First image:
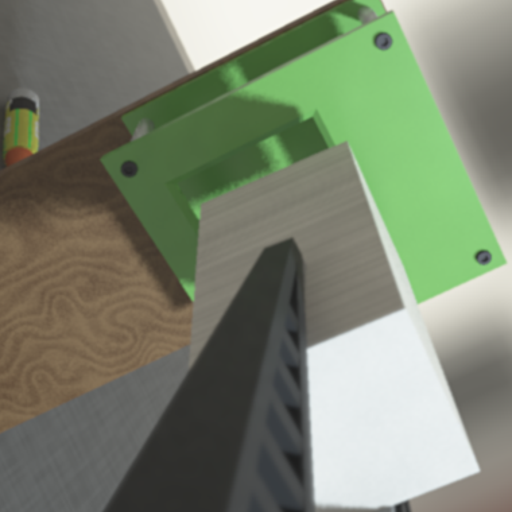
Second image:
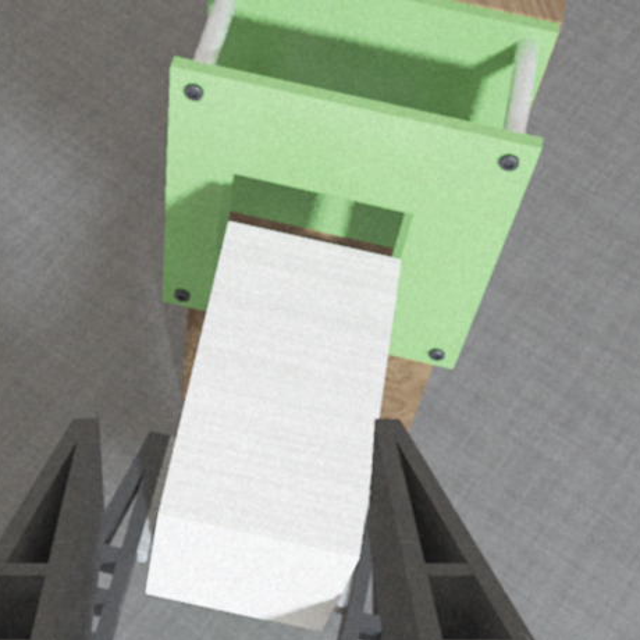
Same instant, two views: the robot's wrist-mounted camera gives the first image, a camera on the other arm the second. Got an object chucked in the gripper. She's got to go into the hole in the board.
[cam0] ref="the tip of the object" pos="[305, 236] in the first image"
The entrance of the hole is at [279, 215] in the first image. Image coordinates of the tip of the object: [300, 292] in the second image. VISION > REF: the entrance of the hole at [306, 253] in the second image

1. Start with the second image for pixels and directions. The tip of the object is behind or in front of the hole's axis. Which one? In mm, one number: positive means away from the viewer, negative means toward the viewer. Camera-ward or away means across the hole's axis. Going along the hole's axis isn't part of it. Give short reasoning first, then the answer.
The second image: tip at [300, 292], hole at [306, 253]
The first image: tip at [305, 236], hole at [279, 215]
Let g be the gap along the axis, d the offset away from the second image's camera, and s the offset to the right in the second image
s ≈ 0.9 mm
In the second image it looks 9.4 mm out along the axis: 0.78 g + 0.63 d = 9.4
In the first image it looks 6.4 mm across the axis (right is positive): -0.93 d + 0.37 s = 6.4
Solving: g = 17.3 mm, d = -6.5 mm
So: -6.5

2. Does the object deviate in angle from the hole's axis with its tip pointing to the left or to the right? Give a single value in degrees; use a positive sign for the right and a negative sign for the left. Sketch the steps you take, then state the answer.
Tip at [300, 292]
50 mm back along its center line: [265, 473]
If it were straight, that would be at [254, 471]
The difference has a component of 11.5 px to the right
At about 4.61 px/mm, that's 11.5 / 4.61 = 2.5 mm
Its rear end leans asin(2.5 / 50) = 3° that way, so its tip points to the left
So: -3

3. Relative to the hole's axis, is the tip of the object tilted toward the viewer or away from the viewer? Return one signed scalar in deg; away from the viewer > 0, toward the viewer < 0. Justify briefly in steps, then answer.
If it were straight, the object would be seen about 53° from end-on
It's seen about 53° from end-on
Its rear end leans 53 - 53 = 0°
So: 0

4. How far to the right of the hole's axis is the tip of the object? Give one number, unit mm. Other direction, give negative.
0.9
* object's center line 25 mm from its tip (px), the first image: [314, 287]
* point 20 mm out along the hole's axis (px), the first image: [281, 247]
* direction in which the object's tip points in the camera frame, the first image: [-0.10, -0.43, 0.90]
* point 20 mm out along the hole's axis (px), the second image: [290, 316]
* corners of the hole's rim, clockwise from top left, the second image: [231, 178], [404, 217], [374, 320], [220, 284]
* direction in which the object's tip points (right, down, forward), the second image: [0.18, -0.84, 0.52]
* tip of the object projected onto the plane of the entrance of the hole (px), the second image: [314, 237]
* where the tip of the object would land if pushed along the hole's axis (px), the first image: [301, 208]
